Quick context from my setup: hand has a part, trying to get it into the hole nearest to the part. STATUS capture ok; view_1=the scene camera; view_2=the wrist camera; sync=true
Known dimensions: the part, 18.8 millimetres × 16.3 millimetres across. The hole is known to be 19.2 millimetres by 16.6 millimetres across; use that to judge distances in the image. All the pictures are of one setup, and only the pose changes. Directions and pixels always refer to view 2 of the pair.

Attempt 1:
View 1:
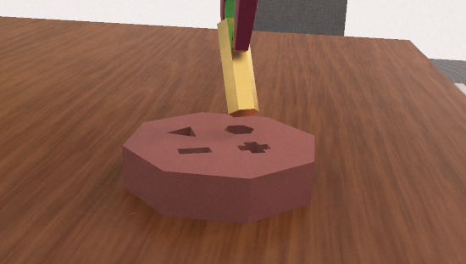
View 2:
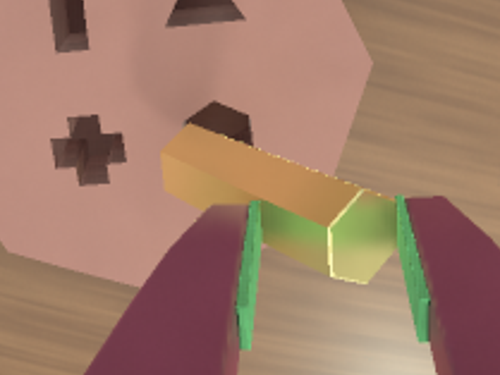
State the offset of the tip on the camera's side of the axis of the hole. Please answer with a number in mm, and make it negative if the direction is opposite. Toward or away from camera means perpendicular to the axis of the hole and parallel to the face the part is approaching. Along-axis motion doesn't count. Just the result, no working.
-1.3
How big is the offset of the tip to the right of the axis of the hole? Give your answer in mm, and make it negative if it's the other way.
-6.2
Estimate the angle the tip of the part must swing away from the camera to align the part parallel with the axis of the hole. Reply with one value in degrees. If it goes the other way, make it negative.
-5
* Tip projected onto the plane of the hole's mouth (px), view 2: (192, 143)
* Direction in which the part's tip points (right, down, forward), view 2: [-0.68, -0.11, 0.73]

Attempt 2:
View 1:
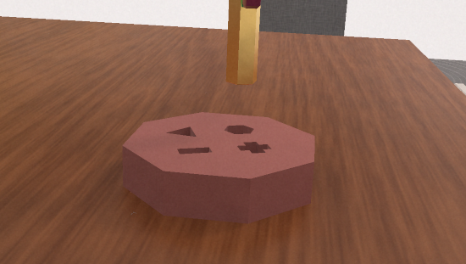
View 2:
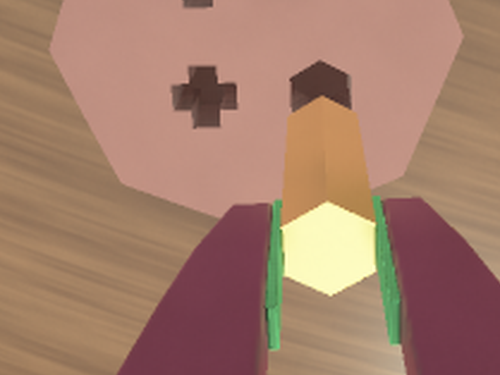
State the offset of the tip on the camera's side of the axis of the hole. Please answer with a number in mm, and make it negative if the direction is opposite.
0.0
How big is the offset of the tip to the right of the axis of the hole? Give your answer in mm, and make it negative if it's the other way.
0.0
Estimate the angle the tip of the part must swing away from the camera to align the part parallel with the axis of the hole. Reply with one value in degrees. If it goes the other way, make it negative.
0
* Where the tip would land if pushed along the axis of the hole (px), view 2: (321, 93)
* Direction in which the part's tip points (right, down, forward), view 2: [-0.06, -0.23, 0.97]

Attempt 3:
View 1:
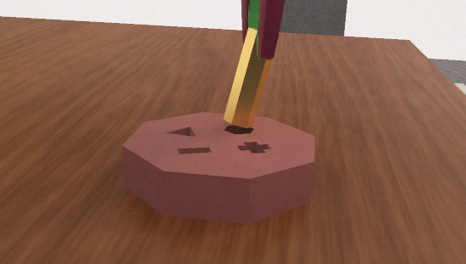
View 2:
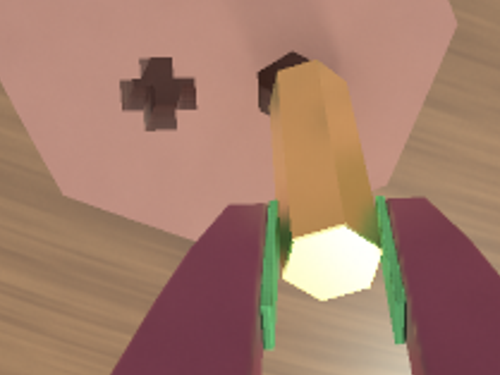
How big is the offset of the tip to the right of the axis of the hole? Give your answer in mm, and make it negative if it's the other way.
3.1
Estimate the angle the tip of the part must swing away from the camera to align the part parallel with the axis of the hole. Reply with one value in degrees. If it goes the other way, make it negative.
14
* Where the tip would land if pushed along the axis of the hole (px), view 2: (307, 89)
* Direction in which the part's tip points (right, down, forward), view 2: [-0.13, -0.45, 0.88]

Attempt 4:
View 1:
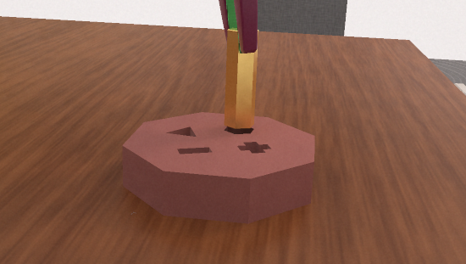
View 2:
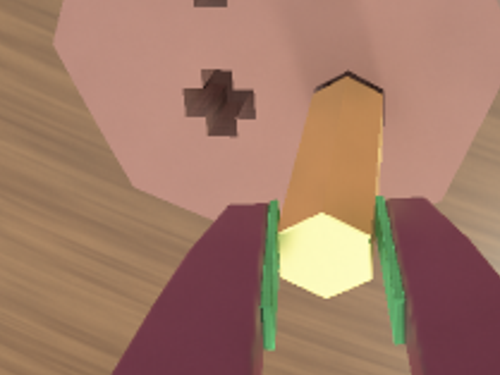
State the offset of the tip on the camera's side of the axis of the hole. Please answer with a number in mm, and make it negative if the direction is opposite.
0.1
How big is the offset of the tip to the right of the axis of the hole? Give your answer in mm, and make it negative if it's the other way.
0.0
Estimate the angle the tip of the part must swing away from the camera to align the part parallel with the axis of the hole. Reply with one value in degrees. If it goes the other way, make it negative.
0
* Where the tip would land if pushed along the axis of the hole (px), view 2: (349, 107)
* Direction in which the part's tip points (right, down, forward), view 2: [0.06, -0.35, 0.94]
